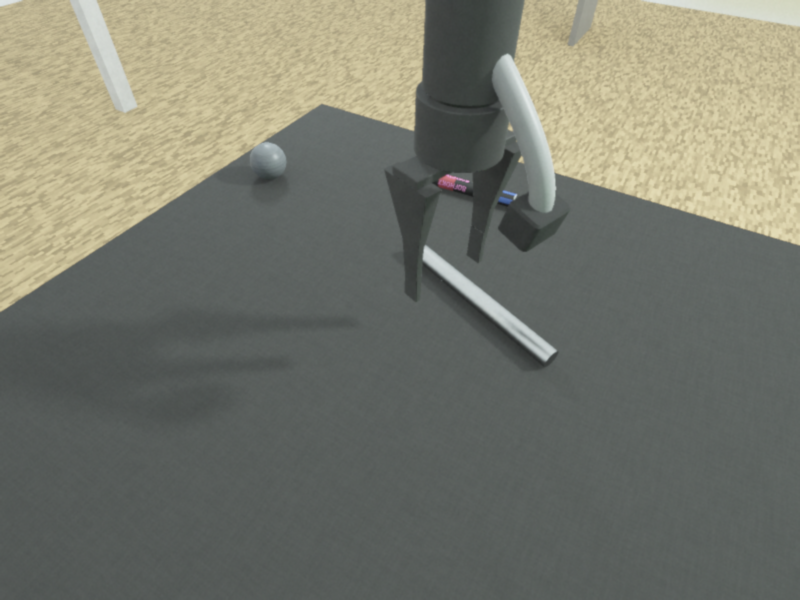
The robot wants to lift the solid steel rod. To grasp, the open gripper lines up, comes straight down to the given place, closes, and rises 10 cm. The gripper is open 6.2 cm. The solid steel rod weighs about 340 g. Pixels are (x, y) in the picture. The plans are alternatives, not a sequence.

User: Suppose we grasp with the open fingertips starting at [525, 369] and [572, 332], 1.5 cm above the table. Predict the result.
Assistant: It slips out of the fingers as they lift.

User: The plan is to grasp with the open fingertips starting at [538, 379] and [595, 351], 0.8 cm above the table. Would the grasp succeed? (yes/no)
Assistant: no

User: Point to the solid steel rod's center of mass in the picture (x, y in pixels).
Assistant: [476, 297]

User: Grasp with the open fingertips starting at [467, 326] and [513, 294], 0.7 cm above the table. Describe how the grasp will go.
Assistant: It's held firmly, and lifts cleanly.
